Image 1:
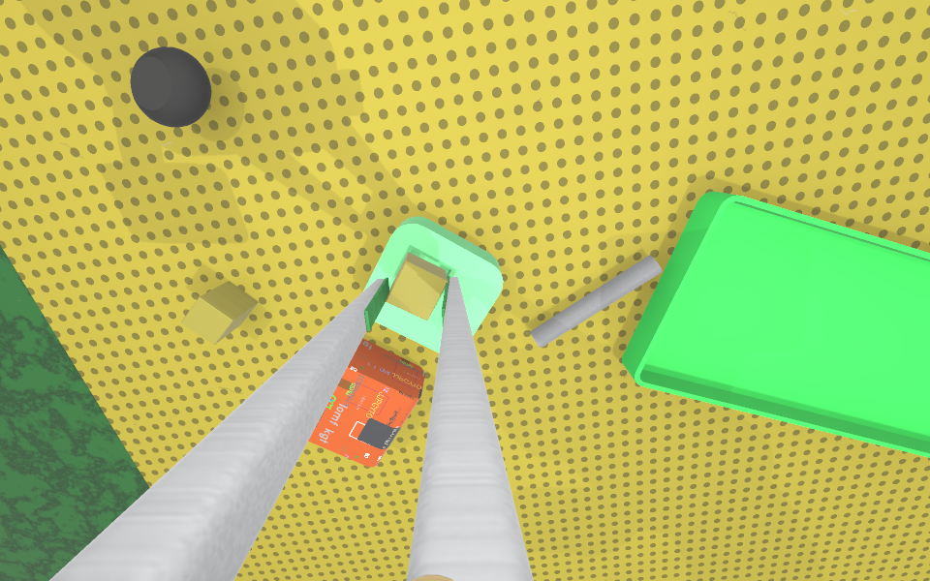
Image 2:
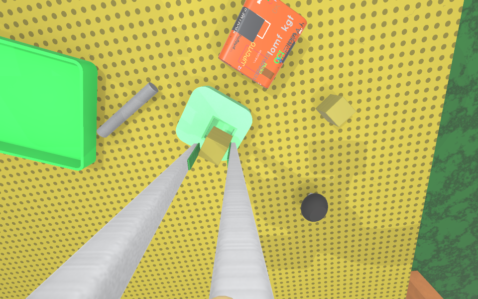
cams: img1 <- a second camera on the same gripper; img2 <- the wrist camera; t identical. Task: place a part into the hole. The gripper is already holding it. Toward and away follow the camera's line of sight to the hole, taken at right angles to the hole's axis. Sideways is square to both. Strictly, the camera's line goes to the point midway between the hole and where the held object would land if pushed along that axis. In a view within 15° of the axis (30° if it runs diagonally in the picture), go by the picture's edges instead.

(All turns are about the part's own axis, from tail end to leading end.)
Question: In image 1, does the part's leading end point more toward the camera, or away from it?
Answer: away
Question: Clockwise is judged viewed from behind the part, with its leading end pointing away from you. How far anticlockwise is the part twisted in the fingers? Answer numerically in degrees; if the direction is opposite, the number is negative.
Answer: -29
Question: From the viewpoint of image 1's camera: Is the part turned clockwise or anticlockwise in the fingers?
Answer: clockwise
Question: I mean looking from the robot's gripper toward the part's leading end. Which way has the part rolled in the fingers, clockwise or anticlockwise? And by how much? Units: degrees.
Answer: clockwise, 29 degrees
